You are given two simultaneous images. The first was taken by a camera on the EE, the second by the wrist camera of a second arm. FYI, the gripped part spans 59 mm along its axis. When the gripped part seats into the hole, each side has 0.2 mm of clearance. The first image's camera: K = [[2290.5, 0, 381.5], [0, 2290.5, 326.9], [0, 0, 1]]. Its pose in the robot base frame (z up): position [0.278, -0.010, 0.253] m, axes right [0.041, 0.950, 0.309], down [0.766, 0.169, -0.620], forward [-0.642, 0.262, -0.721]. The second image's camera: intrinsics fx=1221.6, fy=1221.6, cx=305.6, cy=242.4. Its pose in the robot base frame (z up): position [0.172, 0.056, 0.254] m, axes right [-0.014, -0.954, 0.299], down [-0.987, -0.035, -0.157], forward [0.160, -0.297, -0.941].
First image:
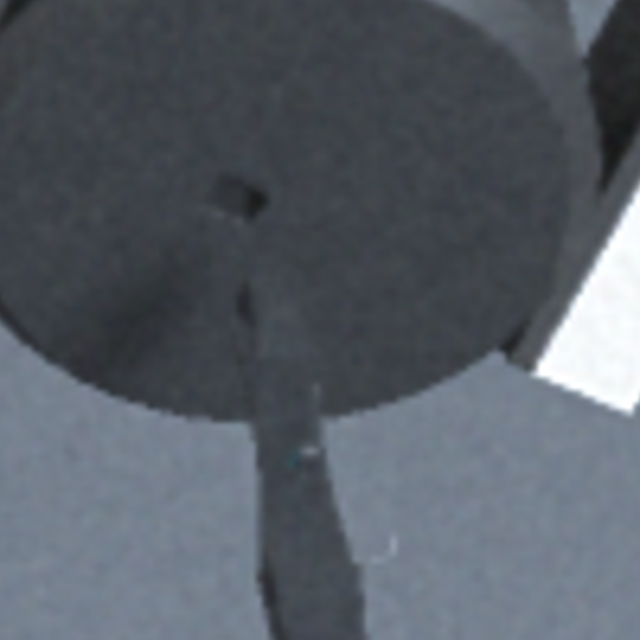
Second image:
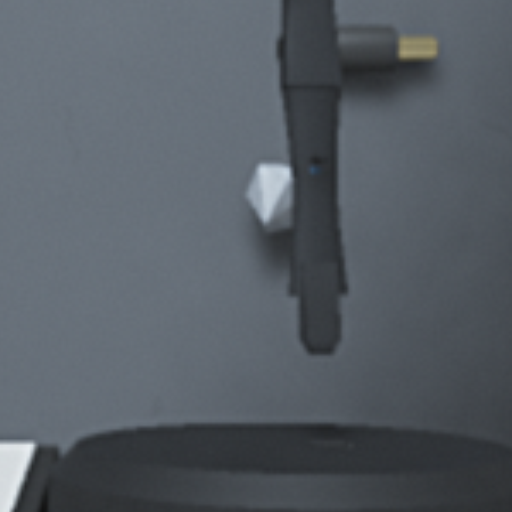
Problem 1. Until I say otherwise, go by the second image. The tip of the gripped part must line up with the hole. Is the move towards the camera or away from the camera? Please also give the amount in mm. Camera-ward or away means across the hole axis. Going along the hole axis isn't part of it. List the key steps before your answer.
The second image: tip at [320, 354], hole at [329, 444]
The first image: tip at [264, 276], hole at [235, 201]
Let g be the gap along the axis, d the offset away from the second image's camera, and s the offset to the right in the second image
s ≈ -0.9 mm
In the second image it looks 8.2 mm out along the axis: 0.99 g + 0.11 d = 8.2
In the first image it looks 1.6 mm across the axis (right is positive): -0.58 d - 0.81 s = 1.6
Solving: g = 8.4 mm, d = -1.5 mm
Answer: 1.5 mm away
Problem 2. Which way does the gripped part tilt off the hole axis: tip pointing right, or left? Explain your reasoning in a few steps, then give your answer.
Tip at [320, 354]
30 mm back along its center line: [309, 33]
If it were straight, that would be at [327, 34]
The difference has a component of 18.2 px left
At about 10.67 px/mm, that's 18.2 / 10.67 = 1.7 mm
Its rear end leans asin(1.7 / 30) = 3° that way, so its tip points right
Answer: Right
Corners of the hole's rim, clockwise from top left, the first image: [221, 174], [272, 197], [249, 226], [198, 204]
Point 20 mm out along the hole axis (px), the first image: [245, 413]
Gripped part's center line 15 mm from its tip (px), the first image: [289, 445]
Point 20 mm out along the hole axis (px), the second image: [333, 231]
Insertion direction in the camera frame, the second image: [-0.02, 1.00, -0.05]
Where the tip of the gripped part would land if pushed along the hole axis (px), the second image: [319, 446]
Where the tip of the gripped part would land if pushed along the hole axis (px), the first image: [259, 192]
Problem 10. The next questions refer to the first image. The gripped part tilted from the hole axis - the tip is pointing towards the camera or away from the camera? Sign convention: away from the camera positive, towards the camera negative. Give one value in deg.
-1
